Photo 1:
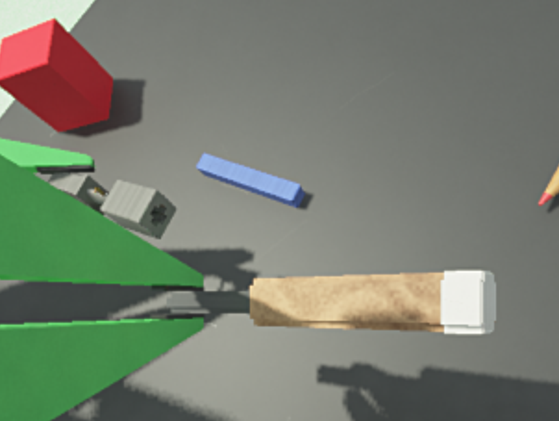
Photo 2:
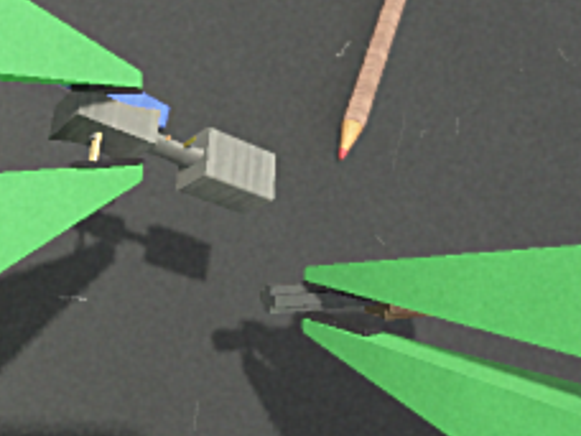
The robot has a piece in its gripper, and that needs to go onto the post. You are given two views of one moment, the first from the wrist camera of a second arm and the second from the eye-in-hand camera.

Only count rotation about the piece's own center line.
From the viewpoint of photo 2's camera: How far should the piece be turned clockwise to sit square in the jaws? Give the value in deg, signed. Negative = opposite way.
+23

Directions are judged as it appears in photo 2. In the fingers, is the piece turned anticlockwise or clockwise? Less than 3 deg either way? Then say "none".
anticlockwise

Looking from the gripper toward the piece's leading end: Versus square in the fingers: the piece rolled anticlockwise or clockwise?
anticlockwise

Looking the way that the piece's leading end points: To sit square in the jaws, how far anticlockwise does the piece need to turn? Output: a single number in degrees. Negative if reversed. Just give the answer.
-23
